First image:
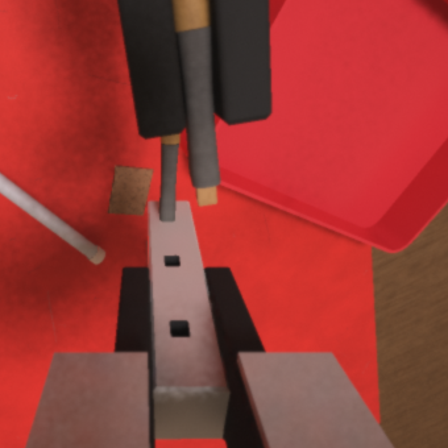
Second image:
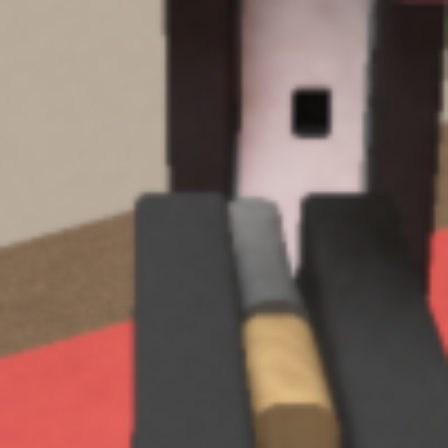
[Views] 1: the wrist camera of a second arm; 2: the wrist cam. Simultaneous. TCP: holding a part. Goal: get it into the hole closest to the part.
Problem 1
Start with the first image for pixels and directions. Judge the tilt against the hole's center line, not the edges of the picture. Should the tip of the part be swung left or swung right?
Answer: It should be swung left.

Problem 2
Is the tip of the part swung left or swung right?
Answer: It's swung right.

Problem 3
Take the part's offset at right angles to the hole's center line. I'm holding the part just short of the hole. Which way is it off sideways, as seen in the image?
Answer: Right.

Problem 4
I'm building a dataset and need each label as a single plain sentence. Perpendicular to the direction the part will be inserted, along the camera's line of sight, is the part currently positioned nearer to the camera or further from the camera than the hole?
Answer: It is positioned further from the camera.

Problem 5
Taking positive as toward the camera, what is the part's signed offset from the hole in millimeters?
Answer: -5.1 mm
